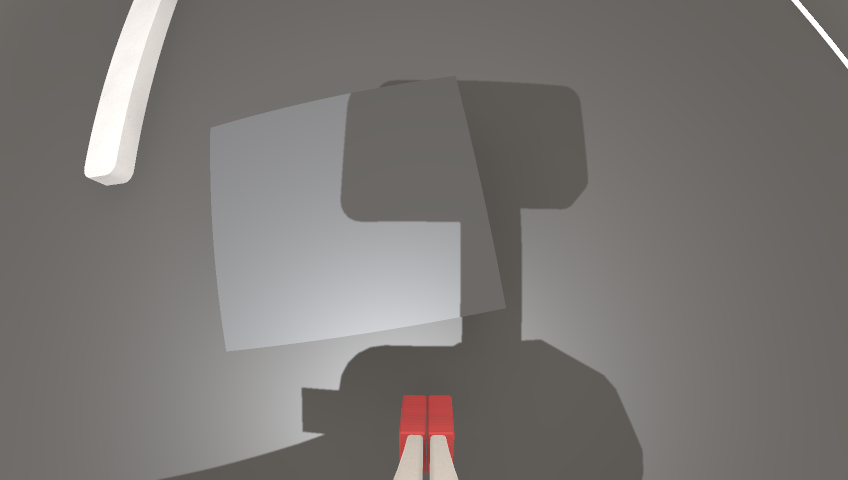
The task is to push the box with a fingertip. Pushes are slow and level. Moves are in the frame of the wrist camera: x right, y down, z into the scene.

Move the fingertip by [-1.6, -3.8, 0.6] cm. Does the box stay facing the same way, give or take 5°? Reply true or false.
true

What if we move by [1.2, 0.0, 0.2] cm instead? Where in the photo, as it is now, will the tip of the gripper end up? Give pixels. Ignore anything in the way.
[467, 411]

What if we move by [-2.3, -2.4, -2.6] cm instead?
[327, 361]

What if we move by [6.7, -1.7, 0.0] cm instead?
[640, 349]

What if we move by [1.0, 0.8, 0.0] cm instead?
[460, 437]

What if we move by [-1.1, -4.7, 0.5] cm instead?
[388, 255]
